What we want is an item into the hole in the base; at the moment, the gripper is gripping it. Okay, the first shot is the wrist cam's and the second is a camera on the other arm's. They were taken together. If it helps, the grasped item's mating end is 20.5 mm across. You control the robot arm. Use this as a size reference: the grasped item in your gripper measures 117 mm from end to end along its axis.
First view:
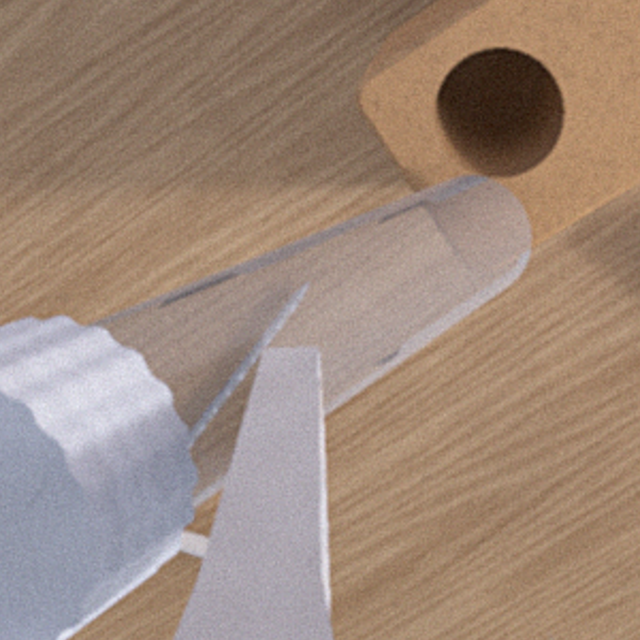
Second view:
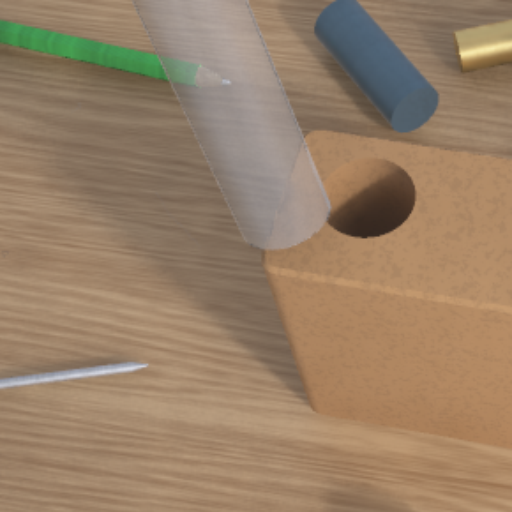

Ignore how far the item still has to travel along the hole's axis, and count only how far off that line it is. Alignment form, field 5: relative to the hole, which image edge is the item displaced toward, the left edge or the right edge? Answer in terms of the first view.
Left edge

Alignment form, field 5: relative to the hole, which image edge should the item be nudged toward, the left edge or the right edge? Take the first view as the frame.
Right edge

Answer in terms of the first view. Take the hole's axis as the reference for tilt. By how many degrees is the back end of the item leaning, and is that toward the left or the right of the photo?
20°, toward the left.

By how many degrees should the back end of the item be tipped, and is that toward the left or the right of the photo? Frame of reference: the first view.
20°, toward the right.

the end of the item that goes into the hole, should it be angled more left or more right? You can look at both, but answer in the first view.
left

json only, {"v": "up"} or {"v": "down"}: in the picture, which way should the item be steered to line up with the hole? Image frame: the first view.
{"v": "up"}

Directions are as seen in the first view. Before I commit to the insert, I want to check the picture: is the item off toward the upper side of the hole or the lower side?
It's off toward the lower side in the picture.

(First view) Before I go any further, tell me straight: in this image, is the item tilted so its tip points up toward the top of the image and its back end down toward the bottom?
No
